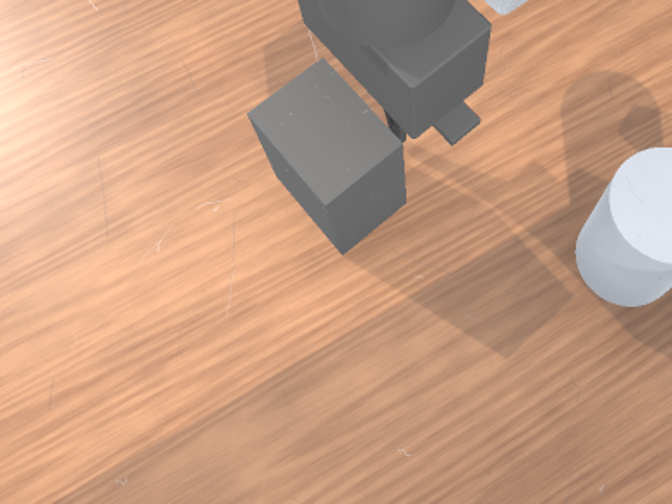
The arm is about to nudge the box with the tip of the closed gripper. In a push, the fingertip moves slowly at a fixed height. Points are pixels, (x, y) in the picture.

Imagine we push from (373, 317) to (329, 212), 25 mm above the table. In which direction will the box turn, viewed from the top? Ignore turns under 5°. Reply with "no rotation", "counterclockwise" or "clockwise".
clockwise
